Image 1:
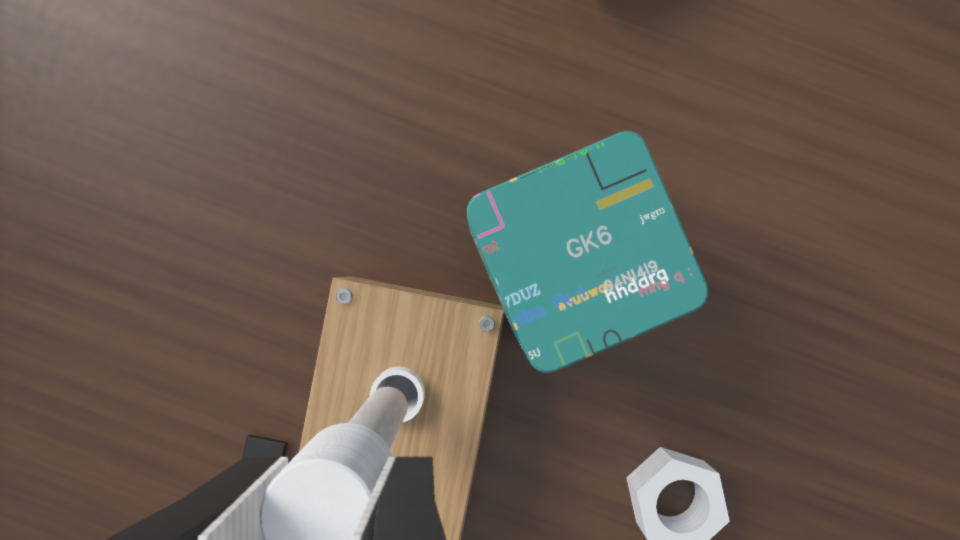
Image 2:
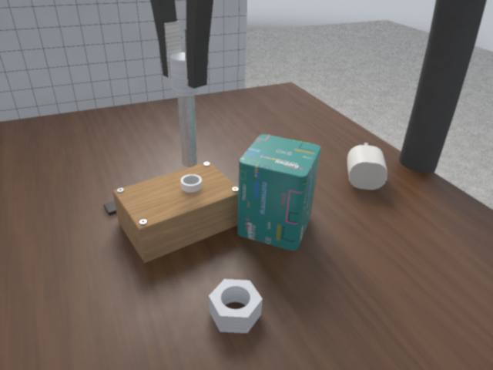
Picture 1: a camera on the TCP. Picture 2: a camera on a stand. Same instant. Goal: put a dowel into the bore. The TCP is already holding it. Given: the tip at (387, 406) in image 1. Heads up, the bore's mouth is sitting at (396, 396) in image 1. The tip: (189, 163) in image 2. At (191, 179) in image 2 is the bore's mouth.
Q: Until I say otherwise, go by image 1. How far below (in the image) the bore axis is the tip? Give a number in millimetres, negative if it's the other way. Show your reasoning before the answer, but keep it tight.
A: Tip at (387, 406), bore at (396, 396)
Gap along the axis ≈ 16.3 mm
Pushed straight in, it lands at (394, 396)
Its miss has a component of 0.1 px toward the top of the picture
Scale that way ≈ 2.93 px/mm
Offset = 0.1 / 2.93 = 0.0 mm
So: 0.0
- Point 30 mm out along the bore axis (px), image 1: (383, 416)
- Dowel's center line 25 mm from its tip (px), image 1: (375, 425)
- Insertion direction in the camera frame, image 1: [0.00, 0.00, 1.00]
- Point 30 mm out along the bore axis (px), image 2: (189, 149)
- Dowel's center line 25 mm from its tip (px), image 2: (188, 137)
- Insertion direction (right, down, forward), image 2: [-0.03, 0.83, 0.55]
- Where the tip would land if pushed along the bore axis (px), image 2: (190, 179)
